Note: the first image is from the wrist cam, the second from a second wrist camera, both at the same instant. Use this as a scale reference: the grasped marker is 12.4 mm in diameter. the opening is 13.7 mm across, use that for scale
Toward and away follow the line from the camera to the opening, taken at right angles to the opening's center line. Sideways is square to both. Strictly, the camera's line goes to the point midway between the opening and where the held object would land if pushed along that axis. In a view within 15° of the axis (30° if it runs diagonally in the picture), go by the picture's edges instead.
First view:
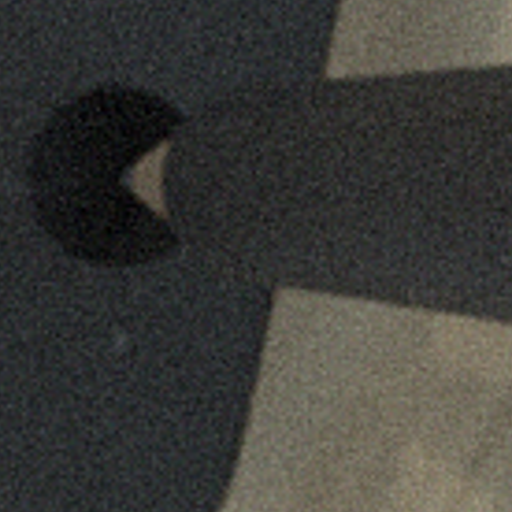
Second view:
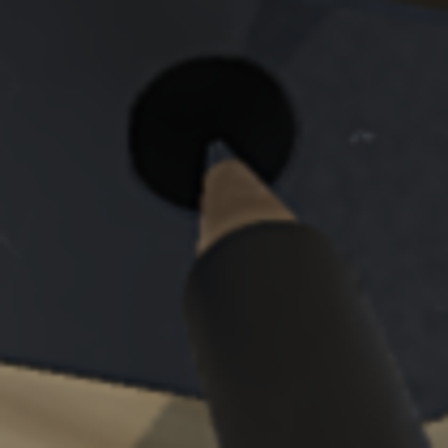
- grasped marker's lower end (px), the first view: (130, 178)
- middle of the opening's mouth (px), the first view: (121, 177)
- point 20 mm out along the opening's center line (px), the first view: (208, 181)
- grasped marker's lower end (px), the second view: (216, 149)
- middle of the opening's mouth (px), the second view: (212, 138)
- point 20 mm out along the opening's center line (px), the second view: (249, 241)
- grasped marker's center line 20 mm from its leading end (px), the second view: (254, 254)
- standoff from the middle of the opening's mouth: 2.3 mm
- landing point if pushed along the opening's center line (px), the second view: (212, 138)
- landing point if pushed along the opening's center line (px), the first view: (121, 178)
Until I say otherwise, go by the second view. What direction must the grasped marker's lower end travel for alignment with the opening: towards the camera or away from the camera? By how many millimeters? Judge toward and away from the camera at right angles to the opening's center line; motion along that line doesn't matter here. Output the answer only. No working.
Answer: 0.0 mm
